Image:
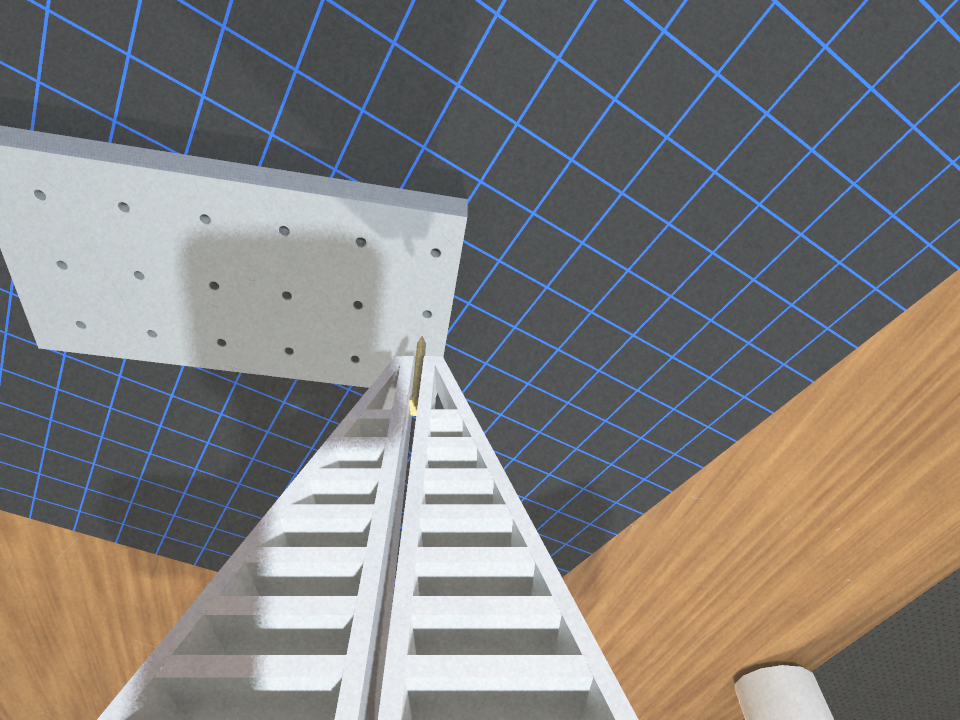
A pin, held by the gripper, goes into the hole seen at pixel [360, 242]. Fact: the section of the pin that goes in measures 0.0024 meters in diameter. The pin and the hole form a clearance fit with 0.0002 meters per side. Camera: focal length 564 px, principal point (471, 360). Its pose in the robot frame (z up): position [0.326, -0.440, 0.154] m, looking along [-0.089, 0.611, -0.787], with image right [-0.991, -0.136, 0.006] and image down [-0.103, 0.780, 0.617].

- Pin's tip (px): (422, 336)
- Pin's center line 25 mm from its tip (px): (416, 399)
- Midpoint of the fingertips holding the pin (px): (419, 368)
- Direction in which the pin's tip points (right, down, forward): [-0.02, -0.62, 0.79]
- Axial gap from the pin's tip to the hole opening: 20.6 mm
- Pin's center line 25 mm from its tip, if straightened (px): (415, 399)
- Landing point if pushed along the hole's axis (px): (426, 295)
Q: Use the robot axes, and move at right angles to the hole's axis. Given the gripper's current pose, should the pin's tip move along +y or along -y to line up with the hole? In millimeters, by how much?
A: -y, 14.5 mm
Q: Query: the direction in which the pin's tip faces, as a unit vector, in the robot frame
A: [0.01, 0.00, -1.00]
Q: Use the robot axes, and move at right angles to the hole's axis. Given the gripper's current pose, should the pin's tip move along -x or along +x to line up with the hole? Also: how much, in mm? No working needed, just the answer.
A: +x, 19.3 mm
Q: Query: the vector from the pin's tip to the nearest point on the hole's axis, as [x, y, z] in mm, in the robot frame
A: [19.3, -14.5, 0.0]
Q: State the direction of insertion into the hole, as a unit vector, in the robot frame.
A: [0.00, 0.00, -1.00]
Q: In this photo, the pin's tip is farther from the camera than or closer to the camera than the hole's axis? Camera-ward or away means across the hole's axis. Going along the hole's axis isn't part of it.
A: Farther
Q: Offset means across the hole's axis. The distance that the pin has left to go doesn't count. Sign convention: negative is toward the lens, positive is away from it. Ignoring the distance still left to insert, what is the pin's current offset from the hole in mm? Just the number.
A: 12.0
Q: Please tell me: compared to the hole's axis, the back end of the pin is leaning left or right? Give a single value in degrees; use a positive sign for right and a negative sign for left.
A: 1
